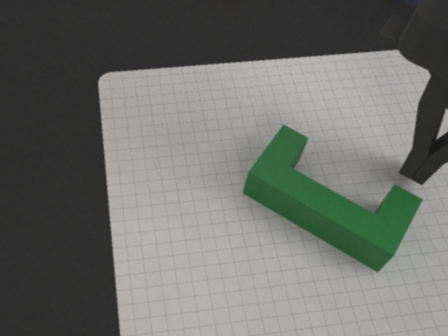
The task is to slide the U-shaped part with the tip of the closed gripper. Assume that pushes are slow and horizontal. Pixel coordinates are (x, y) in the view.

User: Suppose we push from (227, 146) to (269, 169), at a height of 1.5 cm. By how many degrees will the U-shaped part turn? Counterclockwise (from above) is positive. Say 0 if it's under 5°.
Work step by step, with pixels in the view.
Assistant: In the view, it goes mostly right.
The center of mass is at (325, 202).
The push's line passes through the center of mass.
Pushing right, through the center of mass, slides it with almost no turn.
Answer: 0
